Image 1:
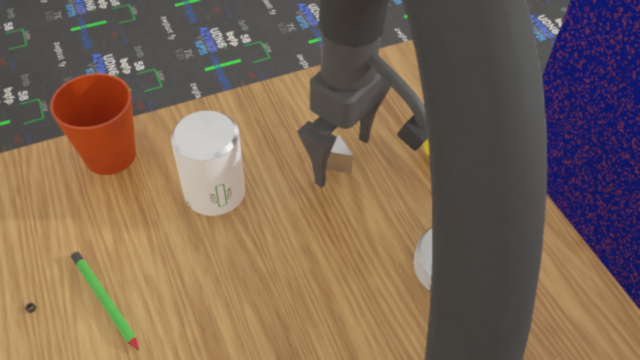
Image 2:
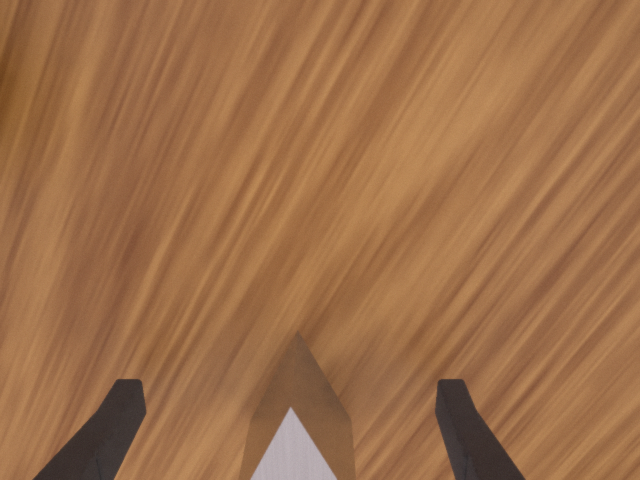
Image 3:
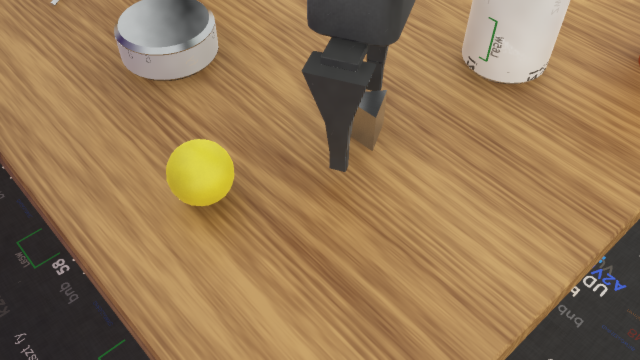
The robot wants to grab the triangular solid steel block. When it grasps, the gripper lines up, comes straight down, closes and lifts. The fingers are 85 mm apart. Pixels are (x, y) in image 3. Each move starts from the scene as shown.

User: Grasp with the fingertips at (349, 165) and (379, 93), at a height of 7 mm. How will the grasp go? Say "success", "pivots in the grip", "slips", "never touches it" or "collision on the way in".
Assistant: success

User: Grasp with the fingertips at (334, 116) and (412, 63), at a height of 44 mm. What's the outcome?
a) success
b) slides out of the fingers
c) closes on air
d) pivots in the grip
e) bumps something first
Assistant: c

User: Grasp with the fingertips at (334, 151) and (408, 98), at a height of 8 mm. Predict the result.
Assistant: It's held firmly, and lifts cleanly.

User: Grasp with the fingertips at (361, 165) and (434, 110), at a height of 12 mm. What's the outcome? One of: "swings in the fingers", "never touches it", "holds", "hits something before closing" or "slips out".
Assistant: never touches it

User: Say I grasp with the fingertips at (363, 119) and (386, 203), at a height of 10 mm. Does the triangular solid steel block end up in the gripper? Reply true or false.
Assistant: false

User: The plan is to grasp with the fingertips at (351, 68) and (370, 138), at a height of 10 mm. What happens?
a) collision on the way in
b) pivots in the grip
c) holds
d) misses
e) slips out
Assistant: a

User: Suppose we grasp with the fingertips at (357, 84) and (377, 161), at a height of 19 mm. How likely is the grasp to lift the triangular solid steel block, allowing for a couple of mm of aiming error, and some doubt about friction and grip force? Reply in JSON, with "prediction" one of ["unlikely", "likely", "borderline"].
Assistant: {"prediction": "likely"}
